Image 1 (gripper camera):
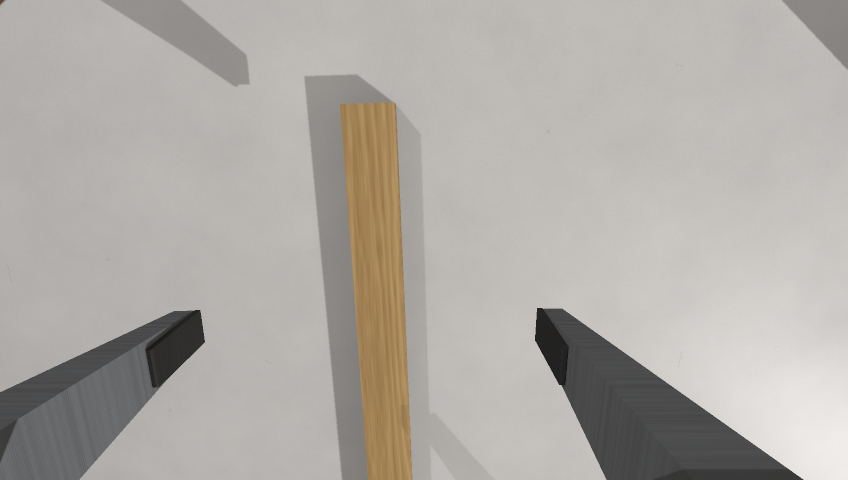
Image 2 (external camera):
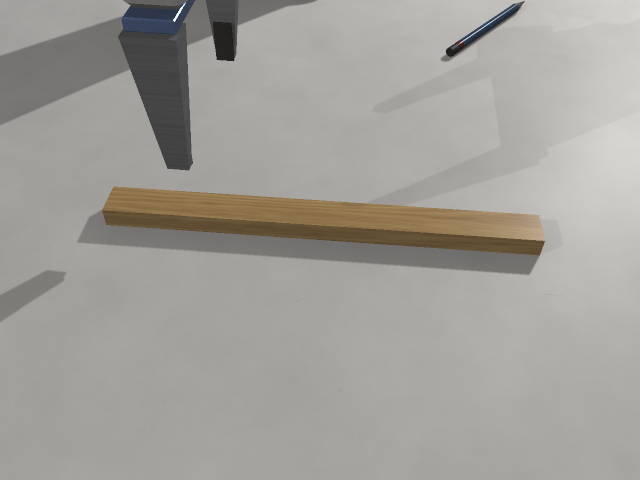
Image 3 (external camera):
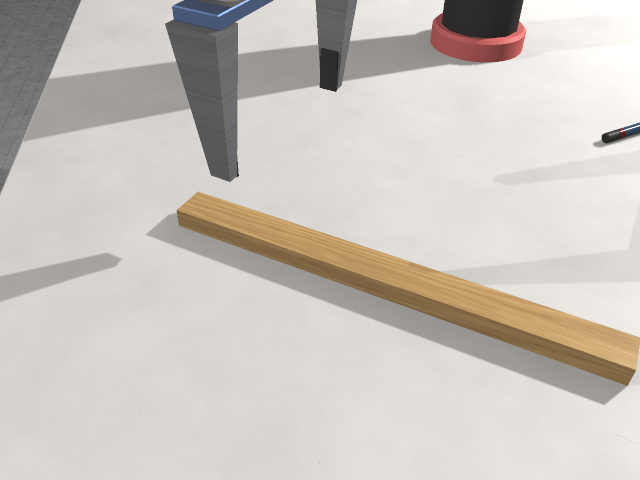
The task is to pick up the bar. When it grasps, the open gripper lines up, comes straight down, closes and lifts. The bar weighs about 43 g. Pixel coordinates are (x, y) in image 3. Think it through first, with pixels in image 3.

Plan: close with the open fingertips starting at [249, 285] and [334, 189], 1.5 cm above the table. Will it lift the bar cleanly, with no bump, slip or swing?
Way in: clear.
Between the pads: nothing. They close 0.3 cm short of it.
Answer: No.
